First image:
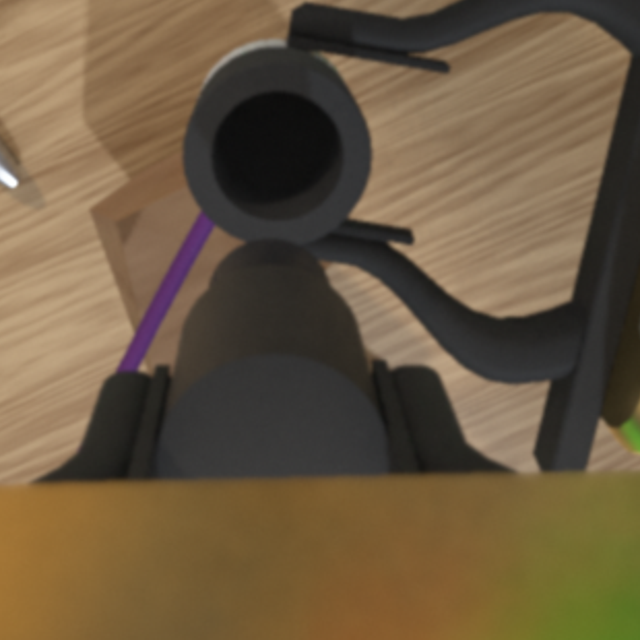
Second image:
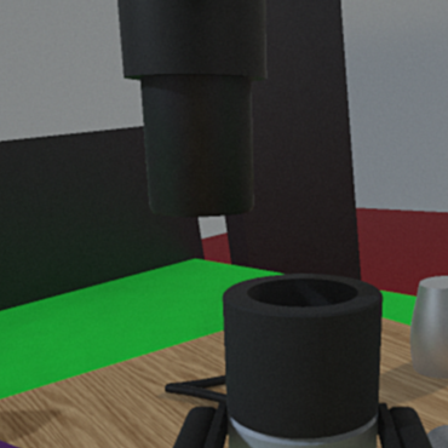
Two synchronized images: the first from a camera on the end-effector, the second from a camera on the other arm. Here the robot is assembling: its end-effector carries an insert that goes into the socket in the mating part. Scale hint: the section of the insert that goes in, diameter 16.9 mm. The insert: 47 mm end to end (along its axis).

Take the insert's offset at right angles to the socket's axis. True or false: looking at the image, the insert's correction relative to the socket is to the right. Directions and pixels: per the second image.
True
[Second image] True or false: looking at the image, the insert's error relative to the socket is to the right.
False
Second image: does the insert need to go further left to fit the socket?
no
